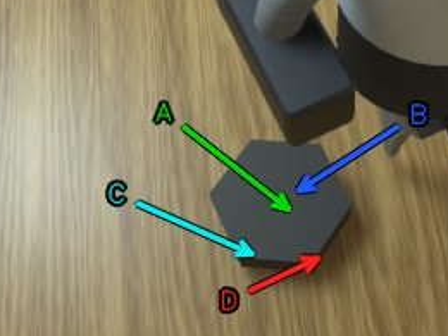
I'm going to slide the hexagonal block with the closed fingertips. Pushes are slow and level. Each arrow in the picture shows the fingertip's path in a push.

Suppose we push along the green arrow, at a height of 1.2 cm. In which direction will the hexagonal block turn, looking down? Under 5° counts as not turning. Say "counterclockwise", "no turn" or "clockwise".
no turn
